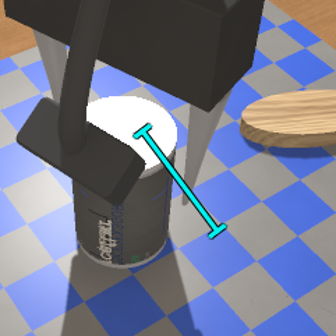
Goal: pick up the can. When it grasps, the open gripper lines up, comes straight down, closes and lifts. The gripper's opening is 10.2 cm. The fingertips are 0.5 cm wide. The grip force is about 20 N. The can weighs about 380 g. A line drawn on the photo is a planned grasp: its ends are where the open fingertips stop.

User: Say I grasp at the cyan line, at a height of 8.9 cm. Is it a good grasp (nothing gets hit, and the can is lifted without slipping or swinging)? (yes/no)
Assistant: no
